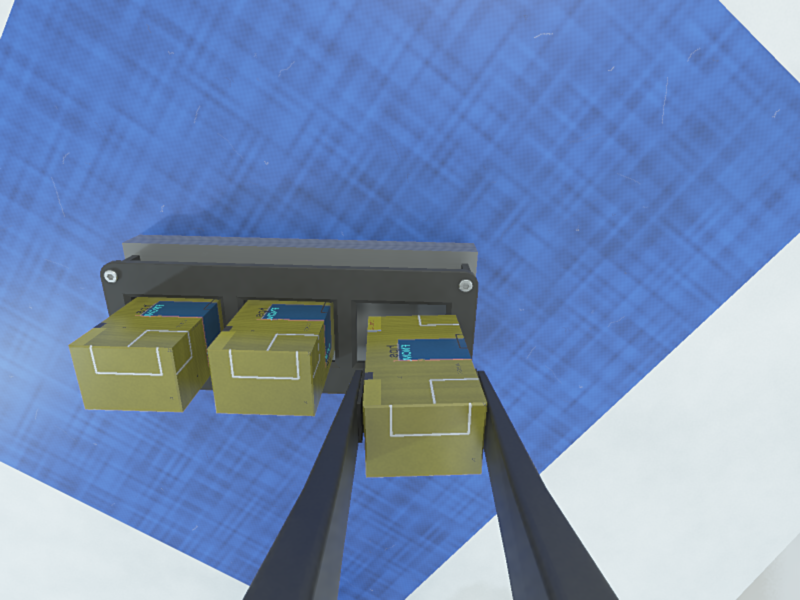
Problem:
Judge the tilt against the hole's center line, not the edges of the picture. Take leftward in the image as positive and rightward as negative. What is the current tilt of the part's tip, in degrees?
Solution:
3°
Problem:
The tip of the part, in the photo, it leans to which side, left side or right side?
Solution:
left
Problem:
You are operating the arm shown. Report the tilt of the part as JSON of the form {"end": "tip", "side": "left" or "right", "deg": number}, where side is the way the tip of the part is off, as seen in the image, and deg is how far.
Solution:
{"end": "tip", "side": "left", "deg": 3}
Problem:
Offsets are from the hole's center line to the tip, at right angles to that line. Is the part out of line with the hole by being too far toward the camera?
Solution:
No
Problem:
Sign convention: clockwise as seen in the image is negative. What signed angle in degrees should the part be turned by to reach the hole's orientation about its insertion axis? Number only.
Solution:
-2
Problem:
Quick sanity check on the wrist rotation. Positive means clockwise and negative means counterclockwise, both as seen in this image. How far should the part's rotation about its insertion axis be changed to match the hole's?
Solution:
2°
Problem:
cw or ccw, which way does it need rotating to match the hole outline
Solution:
cw
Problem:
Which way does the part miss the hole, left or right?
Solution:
right
